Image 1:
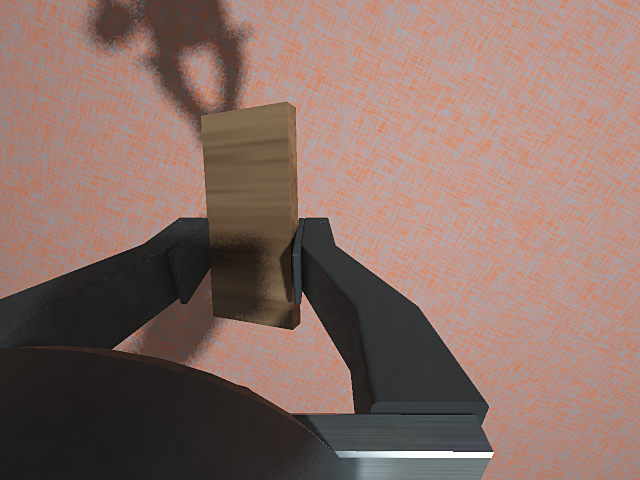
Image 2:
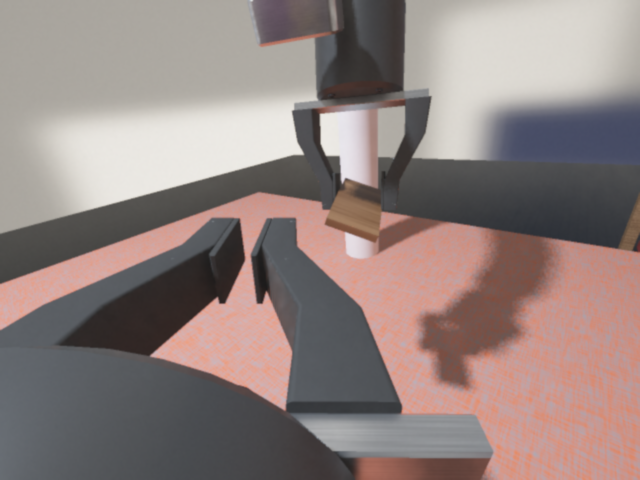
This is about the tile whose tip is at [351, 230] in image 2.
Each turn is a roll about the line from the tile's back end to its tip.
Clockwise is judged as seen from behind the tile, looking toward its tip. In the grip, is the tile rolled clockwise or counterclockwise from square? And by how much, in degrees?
22° counterclockwise
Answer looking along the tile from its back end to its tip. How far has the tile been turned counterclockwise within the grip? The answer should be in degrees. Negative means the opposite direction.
+22
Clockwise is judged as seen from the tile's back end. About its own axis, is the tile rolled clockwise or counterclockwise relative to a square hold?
Counterclockwise
